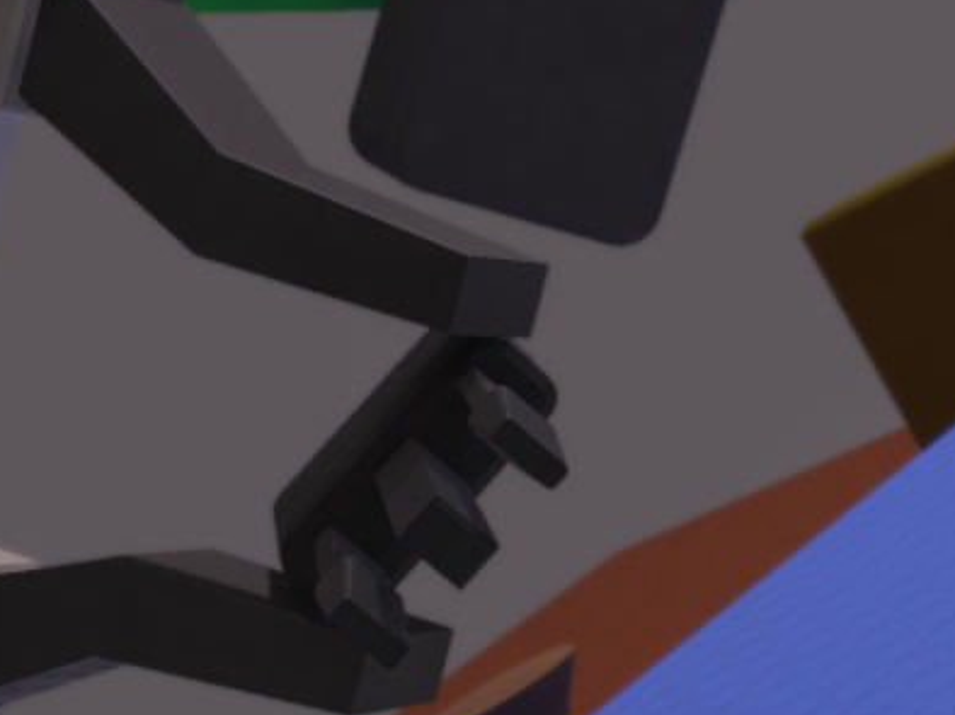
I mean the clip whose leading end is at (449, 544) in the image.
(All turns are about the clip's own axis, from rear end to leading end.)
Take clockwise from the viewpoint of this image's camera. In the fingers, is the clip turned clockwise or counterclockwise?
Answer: Clockwise
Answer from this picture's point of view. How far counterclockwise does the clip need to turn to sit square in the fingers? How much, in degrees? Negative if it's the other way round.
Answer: 27
